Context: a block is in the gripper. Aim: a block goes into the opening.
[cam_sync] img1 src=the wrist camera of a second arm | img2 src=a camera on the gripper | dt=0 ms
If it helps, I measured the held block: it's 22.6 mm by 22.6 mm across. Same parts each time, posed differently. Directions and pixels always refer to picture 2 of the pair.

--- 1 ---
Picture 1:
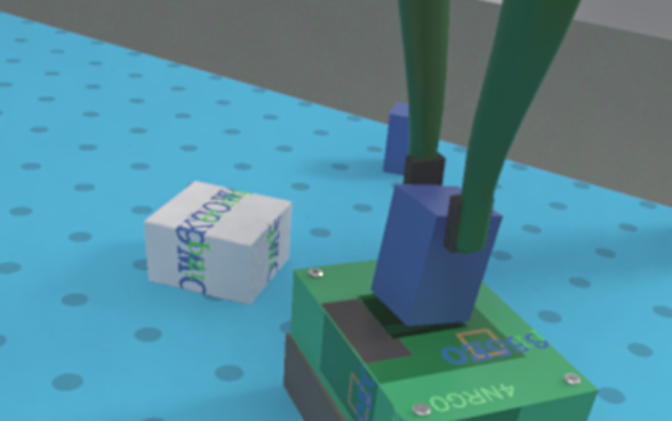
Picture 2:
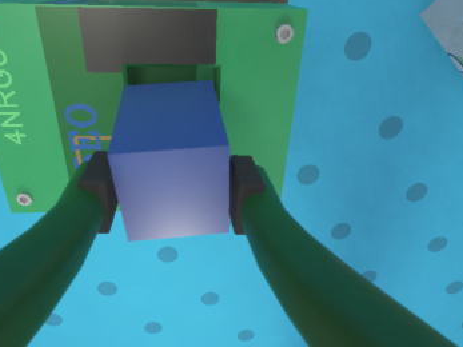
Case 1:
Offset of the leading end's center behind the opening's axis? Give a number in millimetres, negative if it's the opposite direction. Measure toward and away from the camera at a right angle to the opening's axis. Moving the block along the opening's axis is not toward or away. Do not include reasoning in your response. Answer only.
2.4
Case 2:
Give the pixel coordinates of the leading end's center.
(172, 122)
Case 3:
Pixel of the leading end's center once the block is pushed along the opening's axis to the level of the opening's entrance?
(172, 120)

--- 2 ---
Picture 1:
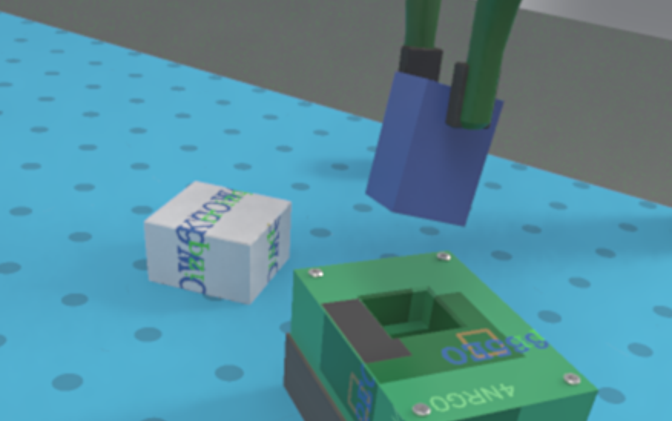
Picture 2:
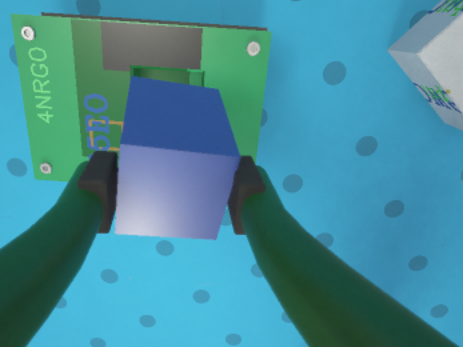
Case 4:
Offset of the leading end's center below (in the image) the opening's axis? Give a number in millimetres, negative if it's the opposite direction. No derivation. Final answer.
-1.3
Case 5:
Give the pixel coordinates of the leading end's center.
(170, 122)
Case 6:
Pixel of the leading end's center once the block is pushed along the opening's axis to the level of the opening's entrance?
(181, 101)

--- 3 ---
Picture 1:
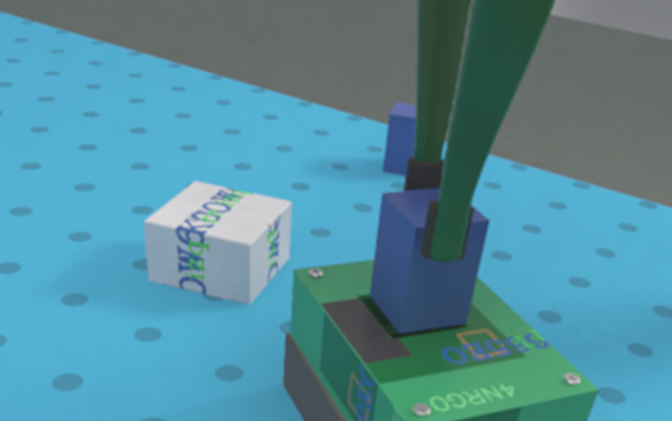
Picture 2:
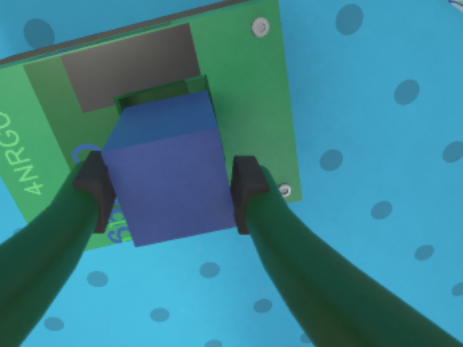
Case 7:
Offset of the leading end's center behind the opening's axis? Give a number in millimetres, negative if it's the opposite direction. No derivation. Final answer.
2.0
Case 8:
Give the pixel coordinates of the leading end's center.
(175, 138)
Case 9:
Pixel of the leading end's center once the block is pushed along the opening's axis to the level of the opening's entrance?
(175, 137)

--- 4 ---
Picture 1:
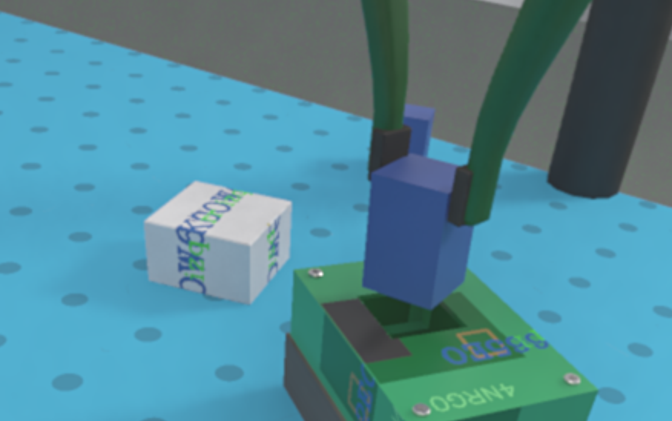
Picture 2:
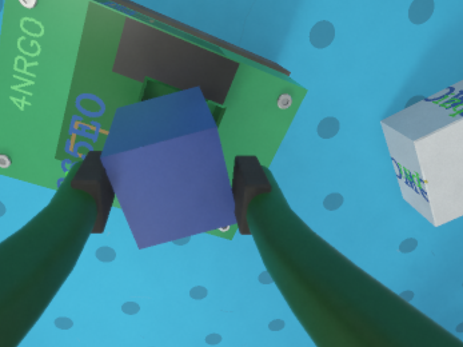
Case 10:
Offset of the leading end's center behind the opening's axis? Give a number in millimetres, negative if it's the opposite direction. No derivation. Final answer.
-1.9
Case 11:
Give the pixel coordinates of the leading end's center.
(169, 135)
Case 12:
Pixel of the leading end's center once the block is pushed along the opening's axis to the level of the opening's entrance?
(170, 124)

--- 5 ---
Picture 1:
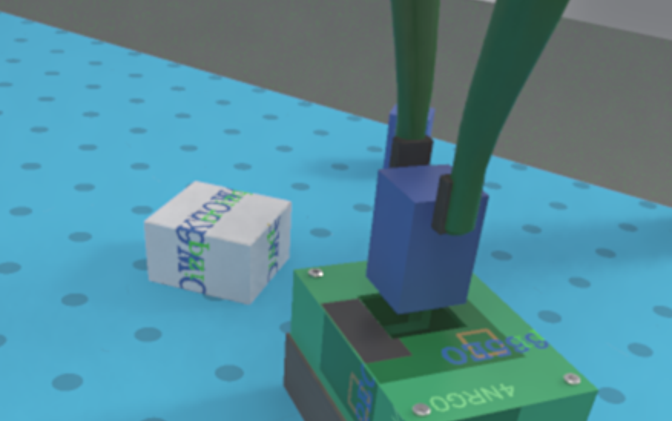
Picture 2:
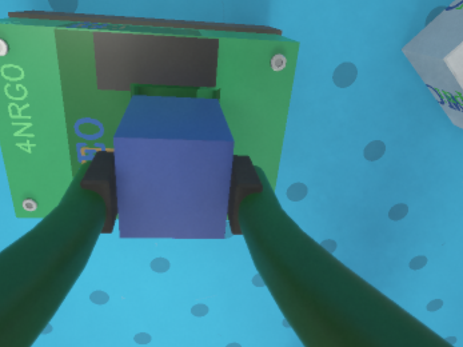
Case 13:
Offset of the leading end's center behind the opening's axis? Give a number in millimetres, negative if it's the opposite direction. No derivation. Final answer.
0.0
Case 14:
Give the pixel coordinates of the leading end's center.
(174, 137)
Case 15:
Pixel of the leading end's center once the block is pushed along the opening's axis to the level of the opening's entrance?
(175, 128)
